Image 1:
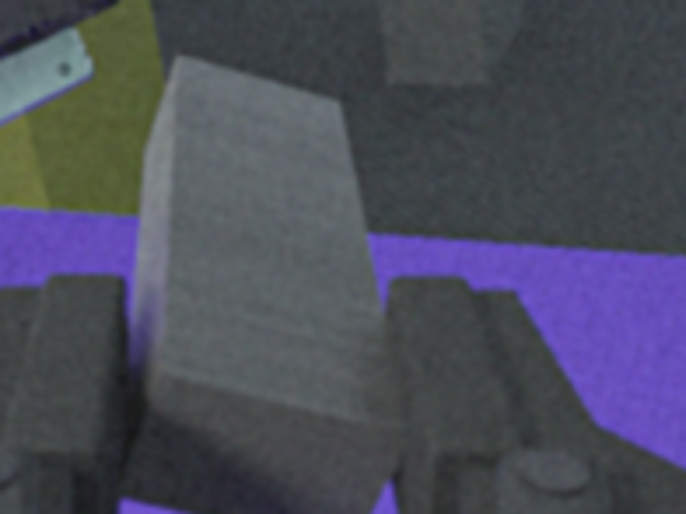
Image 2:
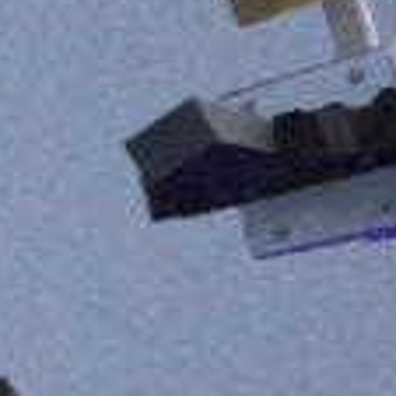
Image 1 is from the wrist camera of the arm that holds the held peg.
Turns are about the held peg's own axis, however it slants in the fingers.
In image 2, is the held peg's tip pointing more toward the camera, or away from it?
toward
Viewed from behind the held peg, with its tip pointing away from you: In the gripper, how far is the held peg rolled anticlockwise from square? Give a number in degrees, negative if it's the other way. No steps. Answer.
-18
